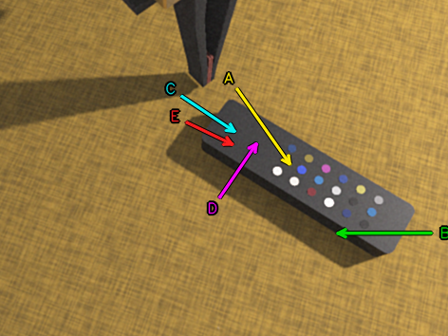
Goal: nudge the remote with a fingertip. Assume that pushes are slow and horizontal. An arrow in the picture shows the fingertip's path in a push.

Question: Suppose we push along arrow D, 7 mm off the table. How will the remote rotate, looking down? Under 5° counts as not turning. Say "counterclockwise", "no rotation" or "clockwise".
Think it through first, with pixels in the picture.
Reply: The push goes from (219, 197) to (256, 143).
In the picture, it goes mostly up.
The center of mass is at (302, 176).
The push's line passes left of the center of mass.
Pushing up, left of the center of mass, turns it clockwise.
Answer: clockwise
